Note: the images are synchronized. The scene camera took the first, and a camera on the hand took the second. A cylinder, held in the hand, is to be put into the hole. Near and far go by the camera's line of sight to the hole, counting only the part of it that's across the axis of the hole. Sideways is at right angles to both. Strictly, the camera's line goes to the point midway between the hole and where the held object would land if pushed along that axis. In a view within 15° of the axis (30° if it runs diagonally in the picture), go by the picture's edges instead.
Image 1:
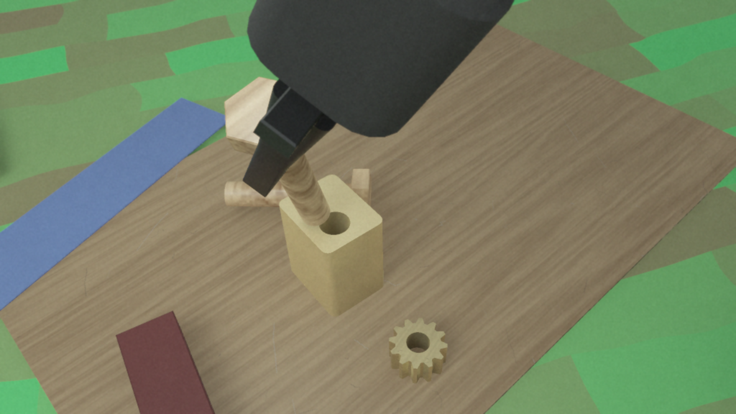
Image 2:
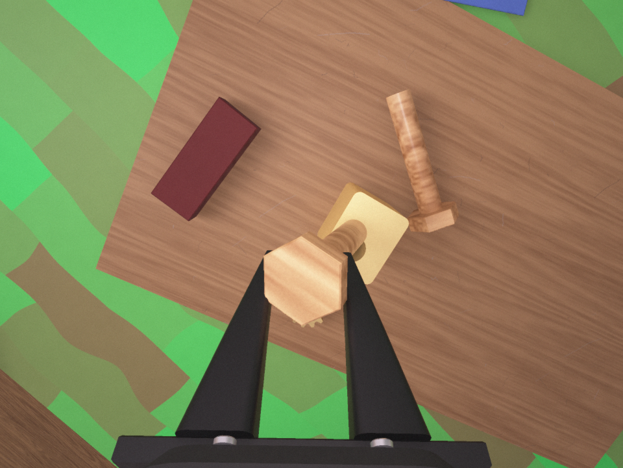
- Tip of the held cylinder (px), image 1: [315, 212]
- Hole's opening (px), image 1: [334, 223]
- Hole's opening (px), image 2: [352, 248]
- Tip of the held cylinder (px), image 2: [353, 232]
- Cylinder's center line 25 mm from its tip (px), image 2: [341, 244]
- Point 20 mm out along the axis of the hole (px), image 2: [356, 260]
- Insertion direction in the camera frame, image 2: [-0.01, -0.23, 0.97]
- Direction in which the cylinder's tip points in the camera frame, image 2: [0.30, -0.21, 0.93]
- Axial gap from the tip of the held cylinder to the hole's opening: 0.33 cm
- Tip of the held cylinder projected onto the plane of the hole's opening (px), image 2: [352, 231]
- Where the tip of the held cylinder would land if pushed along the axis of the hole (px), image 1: [316, 217]
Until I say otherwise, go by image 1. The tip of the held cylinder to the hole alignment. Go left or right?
Right
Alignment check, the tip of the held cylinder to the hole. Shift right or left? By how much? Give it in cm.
0.78 cm right
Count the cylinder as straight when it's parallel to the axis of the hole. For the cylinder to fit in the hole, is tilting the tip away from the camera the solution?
No
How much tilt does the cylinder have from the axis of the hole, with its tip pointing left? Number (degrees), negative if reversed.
-9.5
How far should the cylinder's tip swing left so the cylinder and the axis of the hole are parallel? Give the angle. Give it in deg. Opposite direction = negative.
+9.5
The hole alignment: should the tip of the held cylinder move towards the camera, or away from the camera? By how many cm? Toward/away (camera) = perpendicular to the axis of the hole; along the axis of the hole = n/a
0.46 cm towards
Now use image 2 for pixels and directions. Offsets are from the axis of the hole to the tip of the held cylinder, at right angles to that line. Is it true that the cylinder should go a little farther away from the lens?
Yes
